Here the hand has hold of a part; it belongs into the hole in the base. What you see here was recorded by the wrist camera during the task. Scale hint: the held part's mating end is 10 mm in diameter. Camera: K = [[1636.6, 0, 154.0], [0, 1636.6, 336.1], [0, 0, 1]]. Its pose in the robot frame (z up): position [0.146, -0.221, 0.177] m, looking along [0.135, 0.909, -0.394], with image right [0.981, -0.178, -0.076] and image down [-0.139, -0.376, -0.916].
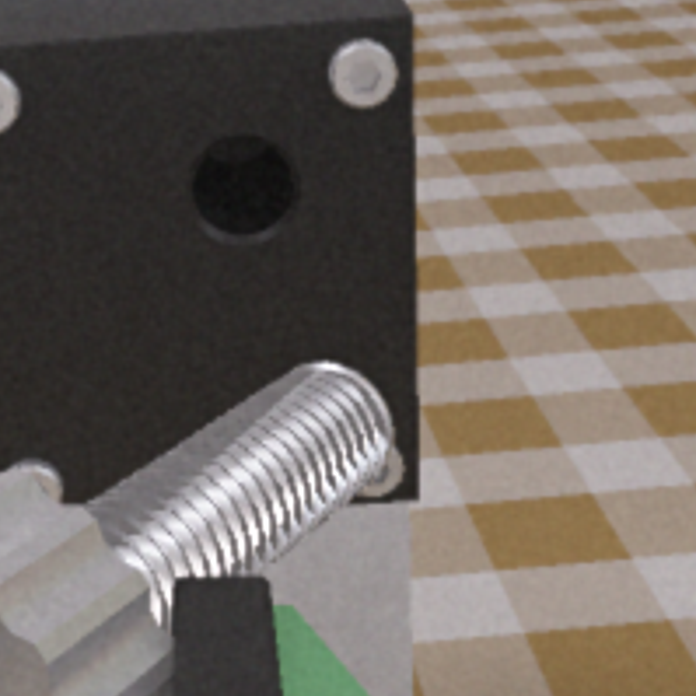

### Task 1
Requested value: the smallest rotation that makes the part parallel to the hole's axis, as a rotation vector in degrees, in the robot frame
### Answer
[6, -1, 32]
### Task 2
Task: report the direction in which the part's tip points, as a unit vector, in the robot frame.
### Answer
[0.67, 0.74, -0.09]
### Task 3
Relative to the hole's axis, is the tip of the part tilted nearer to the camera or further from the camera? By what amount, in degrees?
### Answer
Further, 11°
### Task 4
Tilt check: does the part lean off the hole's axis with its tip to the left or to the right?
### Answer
Right
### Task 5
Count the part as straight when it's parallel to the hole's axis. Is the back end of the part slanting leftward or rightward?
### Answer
It slants leftward.
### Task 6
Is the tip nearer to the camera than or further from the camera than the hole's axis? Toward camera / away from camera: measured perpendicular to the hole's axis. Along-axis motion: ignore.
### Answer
Nearer
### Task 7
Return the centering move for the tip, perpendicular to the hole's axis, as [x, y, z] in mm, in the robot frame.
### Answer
[-3.8, 0.7, -1.8]
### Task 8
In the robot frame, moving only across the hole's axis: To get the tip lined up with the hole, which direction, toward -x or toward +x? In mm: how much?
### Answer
-x, 3.8 mm
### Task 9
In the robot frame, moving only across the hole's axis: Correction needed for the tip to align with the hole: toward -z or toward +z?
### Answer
-z
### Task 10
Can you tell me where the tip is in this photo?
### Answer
[333, 425]
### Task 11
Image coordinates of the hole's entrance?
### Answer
[243, 190]
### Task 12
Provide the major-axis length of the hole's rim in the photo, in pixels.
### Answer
101 px
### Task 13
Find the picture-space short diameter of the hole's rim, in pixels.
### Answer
95 px
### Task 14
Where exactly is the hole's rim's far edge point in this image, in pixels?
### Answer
[252, 237]
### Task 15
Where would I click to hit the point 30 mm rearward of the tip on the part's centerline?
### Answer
[100, 595]
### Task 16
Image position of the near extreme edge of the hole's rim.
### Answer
[234, 143]
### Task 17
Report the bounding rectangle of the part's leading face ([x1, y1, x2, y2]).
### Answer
[275, 361, 395, 486]
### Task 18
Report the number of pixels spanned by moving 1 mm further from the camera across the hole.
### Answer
9.0
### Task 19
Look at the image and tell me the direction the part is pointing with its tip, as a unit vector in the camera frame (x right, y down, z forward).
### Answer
[0.53, -0.28, 0.80]
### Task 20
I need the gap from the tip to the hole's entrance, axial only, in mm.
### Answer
60.2 mm
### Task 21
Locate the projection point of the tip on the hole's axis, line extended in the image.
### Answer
[281, 450]
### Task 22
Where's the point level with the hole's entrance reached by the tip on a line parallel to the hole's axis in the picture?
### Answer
[278, 172]
